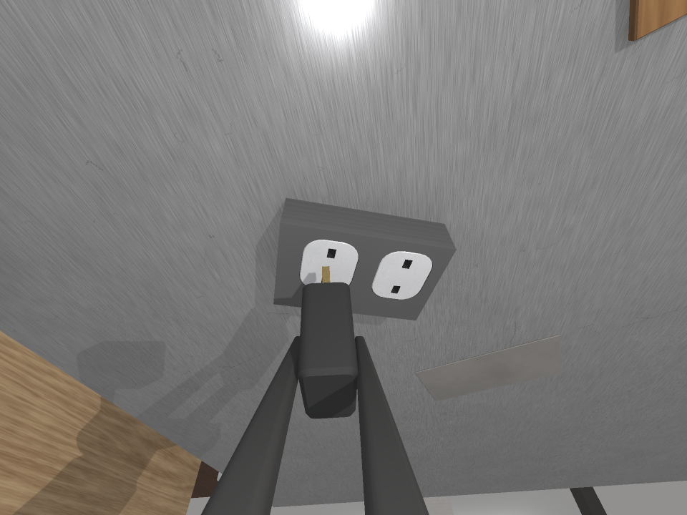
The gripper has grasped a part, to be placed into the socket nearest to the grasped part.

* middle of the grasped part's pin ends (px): (326, 283)
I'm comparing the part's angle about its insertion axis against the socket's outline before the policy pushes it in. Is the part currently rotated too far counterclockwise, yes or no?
Yes.
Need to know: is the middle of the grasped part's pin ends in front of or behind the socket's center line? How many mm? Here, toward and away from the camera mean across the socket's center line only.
4.1 mm behind
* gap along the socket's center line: 9.1 mm
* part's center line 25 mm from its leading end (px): (327, 319)
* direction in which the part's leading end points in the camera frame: [-0.06, -0.67, 0.74]
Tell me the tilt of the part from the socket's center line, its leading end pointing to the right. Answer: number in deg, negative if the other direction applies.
-2
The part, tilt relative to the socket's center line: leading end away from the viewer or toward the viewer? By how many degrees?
1° toward
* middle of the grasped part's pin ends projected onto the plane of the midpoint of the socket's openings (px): (327, 272)
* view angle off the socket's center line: 43°
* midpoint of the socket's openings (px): (328, 267)
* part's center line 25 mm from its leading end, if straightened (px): (325, 318)
